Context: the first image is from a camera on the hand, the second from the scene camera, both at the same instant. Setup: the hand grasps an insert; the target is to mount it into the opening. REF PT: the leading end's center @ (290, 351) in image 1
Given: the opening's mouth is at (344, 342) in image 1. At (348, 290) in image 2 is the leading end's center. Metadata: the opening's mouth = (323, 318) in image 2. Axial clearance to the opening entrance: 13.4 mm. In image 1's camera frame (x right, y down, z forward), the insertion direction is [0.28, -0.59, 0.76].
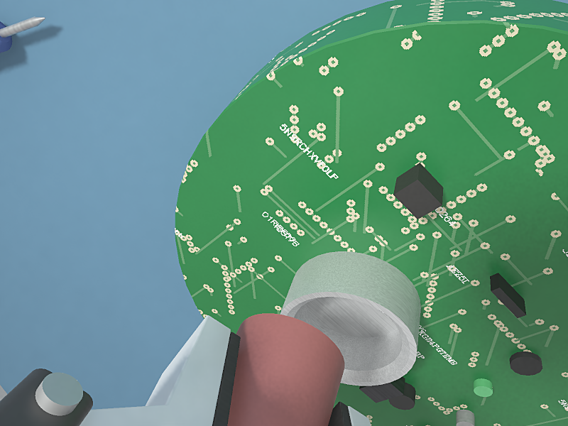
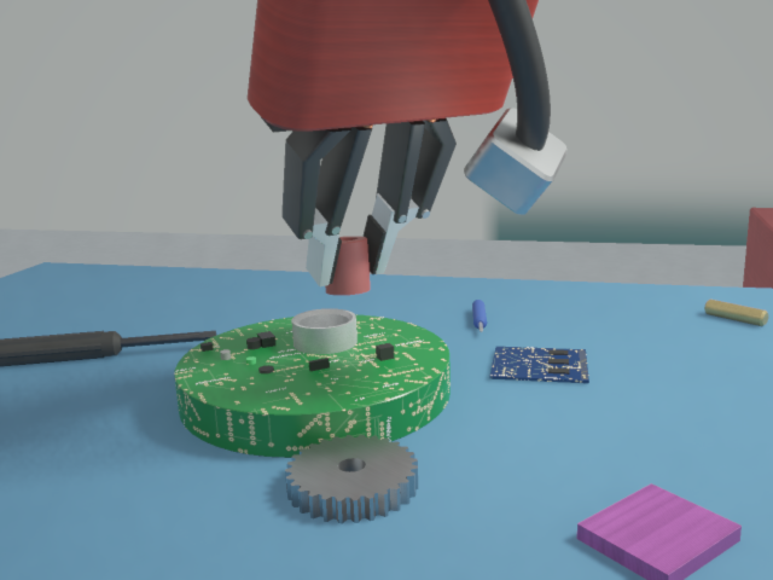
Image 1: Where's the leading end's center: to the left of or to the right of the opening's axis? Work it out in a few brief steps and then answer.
Leading end at (290, 351), opening at (344, 342)
Gap along the axis ≈ 13.4 mm
Pushed straight in, it lands at (305, 305)
Its miss has a component of 47.6 px to the left
Scale that way ≈ 4.2 px/mm
Offset = 47.6 / 4.2 = 11.3 mm
So: Left

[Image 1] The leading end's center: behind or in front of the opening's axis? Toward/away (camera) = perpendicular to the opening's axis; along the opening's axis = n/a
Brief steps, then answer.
Image 1: leading end at (290, 351), opening at (344, 342)
Image 2: leading end at (348, 290), opening at (323, 318)
Let g be the gap along the axis, d the offset away from image 1's camera, and s the offset to the right in image 1
s ≈ -11.3 mm
In image 1 it looks 4.8 mm out along the axis: 0.79 g + 0.61 d + 0.04 s = 4.8
In image 2 it looks 13.8 mm across the axis (right is positive): -0.81 d - 0.59 s = 13.8
Solving: g = 13.4 mm, d = -8.8 mm
So: In front

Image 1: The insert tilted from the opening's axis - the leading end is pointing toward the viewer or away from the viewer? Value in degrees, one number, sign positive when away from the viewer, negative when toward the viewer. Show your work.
If it were straight, the insert would be seen about 55° from end-on
It's seen about 59° from end-on
Its tail end leans 59 - 55 = 4° away from the viewer, so its leading end points toward the viewer
So: -4

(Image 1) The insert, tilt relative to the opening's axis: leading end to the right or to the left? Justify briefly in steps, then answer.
Leading end at (290, 351)
10 mm back along its center line: (273, 392)
If it were straight, that would be at (276, 391)
The difference has a component of 2.6 px to the left
At about 5.01 px/mm, that's 2.6 / 5.01 = 0.5 mm
Its tail end leans asin(0.5 / 10) = 3° that way, so its leading end points to the right
So: Right
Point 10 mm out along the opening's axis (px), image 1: (336, 376)
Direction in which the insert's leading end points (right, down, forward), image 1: [0.33, -0.62, 0.71]
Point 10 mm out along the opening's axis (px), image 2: (322, 300)
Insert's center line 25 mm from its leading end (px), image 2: (344, 244)
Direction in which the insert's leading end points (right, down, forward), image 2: [0.06, 0.98, 0.20]
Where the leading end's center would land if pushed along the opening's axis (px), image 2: (349, 314)

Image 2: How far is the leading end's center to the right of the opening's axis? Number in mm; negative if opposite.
+13.7

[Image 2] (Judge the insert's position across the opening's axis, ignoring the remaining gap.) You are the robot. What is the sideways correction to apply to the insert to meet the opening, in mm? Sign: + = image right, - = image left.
-13.7 mm
